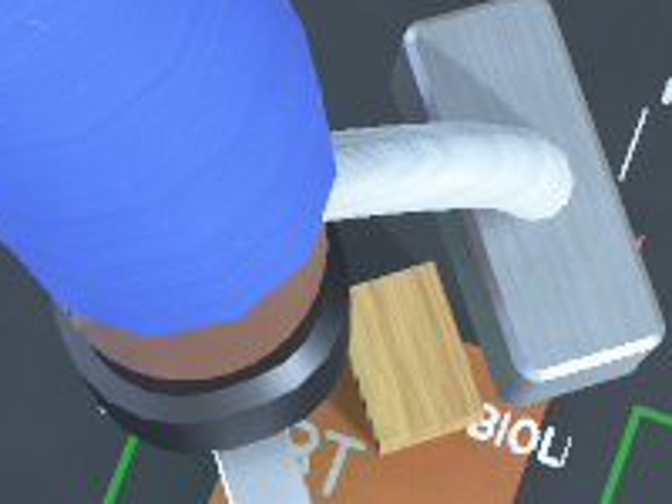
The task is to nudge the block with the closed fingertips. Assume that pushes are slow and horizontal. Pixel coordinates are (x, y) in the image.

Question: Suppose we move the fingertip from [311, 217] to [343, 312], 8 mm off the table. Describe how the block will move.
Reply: It slides, and turns counterclockwise by about 10° (seen from above).
